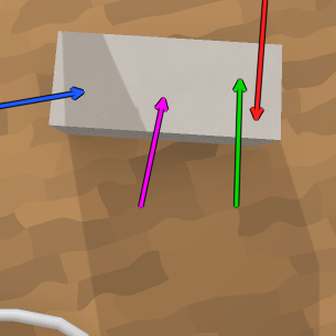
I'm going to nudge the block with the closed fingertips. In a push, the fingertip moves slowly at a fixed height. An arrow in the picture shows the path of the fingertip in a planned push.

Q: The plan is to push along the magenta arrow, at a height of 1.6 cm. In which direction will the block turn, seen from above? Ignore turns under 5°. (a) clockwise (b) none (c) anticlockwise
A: b
